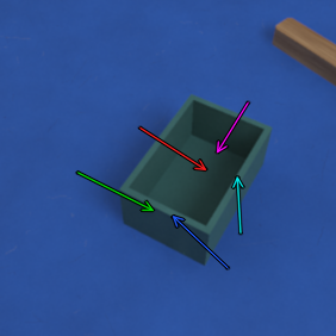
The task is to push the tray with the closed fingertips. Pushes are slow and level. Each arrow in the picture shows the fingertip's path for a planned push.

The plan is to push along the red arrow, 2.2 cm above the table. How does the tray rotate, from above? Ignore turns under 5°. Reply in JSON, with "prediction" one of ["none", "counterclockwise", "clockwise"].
{"prediction": "clockwise"}
